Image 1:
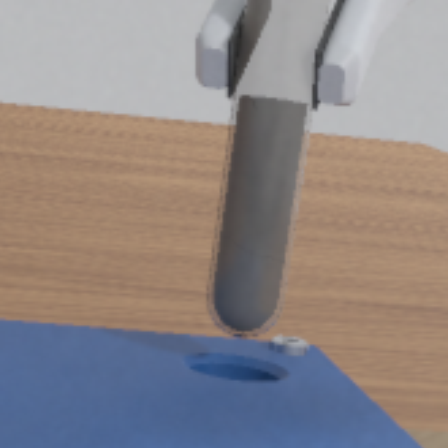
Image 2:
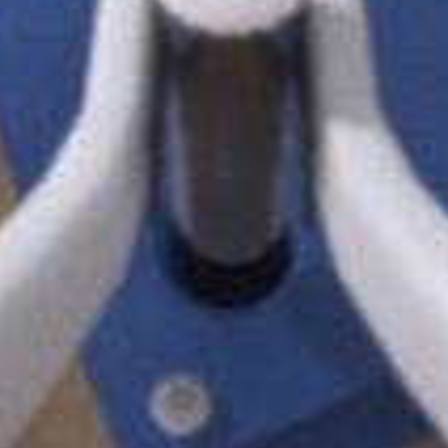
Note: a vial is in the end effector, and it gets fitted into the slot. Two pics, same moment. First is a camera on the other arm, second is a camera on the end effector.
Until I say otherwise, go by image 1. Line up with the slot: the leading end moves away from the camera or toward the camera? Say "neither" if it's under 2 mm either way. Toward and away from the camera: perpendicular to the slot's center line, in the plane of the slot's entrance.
neither
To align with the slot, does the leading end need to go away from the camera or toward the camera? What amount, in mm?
0 mm
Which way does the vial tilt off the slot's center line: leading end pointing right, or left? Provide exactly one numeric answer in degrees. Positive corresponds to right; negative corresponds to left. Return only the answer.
0
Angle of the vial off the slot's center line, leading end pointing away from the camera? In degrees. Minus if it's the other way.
0
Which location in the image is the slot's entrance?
(235, 367)
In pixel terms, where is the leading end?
(239, 335)
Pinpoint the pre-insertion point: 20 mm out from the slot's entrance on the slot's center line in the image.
(255, 224)
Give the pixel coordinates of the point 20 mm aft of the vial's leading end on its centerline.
(260, 191)
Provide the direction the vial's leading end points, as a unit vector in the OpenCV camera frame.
[-0.11, 0.94, 0.31]
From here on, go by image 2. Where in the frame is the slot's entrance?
(231, 242)
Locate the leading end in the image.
(231, 224)
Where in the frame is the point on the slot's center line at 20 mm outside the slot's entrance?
(231, 156)
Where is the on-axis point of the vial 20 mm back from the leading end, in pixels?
(231, 134)
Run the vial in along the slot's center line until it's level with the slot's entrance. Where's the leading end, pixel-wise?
(231, 242)
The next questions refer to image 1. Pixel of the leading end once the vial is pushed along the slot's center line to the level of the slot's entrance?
(235, 367)
